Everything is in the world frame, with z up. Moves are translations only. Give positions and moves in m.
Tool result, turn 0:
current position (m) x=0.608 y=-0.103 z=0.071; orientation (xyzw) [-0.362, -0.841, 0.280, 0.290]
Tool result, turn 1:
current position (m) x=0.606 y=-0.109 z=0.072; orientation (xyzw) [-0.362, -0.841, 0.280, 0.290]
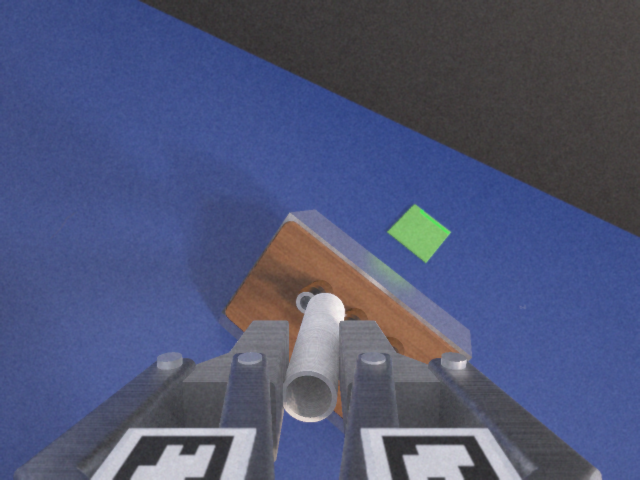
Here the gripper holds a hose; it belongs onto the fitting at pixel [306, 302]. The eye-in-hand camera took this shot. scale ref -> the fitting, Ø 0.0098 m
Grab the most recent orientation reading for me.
[-0.362, -0.841, 0.280, 0.290]
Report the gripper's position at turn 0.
x=0.608 y=-0.103 z=0.071
